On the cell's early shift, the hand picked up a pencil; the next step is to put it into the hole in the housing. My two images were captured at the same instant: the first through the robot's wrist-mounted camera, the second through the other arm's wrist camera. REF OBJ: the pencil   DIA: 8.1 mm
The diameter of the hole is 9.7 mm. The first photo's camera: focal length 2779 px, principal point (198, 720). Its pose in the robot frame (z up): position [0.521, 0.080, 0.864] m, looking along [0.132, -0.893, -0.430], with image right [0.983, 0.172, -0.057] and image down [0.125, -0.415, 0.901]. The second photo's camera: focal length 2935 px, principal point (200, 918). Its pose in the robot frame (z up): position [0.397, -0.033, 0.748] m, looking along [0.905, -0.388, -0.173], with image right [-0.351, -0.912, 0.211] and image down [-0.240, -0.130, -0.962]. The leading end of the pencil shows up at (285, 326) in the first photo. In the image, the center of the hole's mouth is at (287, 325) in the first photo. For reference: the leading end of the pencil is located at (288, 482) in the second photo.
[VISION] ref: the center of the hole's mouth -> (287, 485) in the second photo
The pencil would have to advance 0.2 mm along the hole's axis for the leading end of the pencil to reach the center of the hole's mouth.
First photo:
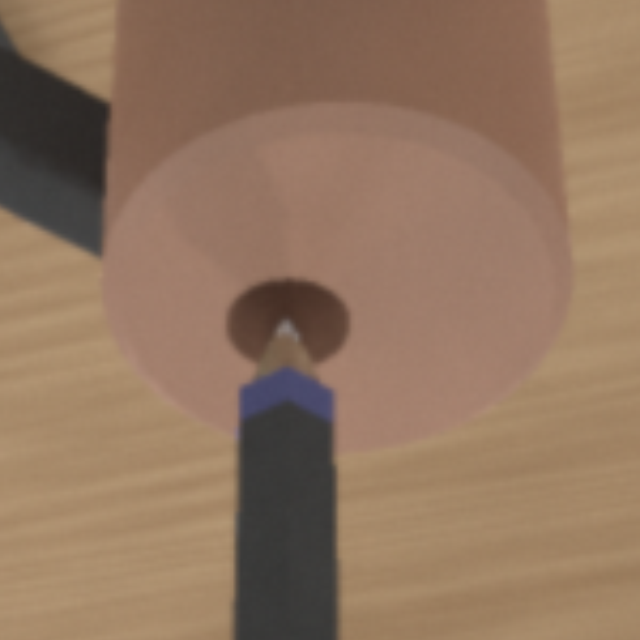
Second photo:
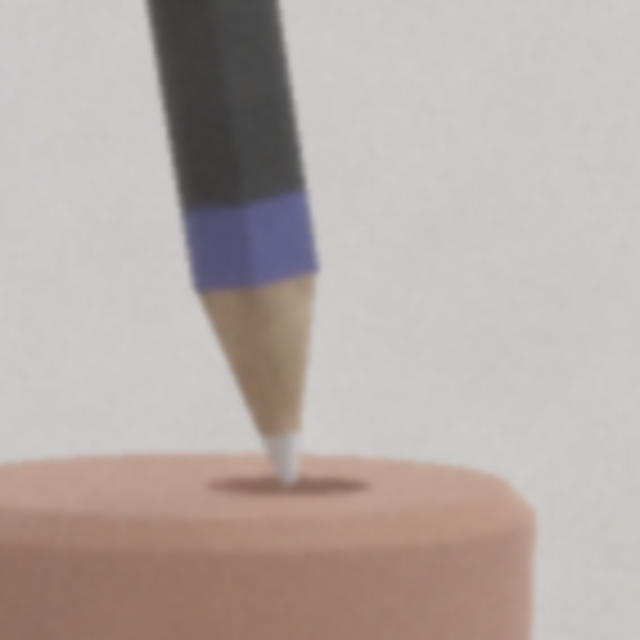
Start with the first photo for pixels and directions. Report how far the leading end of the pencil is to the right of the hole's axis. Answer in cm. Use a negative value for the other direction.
-0.02
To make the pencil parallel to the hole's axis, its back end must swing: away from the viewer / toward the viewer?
away
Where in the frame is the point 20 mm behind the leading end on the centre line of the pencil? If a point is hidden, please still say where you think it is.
(285, 476)
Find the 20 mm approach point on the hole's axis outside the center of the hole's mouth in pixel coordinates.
(288, 515)
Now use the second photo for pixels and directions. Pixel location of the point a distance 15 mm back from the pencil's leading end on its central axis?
(246, 216)
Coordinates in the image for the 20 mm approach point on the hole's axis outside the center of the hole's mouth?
(290, 121)
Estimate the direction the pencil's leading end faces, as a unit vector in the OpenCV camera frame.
[0.16, 0.92, 0.36]
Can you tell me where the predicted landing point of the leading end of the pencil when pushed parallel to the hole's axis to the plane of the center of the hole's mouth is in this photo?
(288, 486)
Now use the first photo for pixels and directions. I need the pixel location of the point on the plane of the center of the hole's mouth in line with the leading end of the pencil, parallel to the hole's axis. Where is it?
(285, 324)
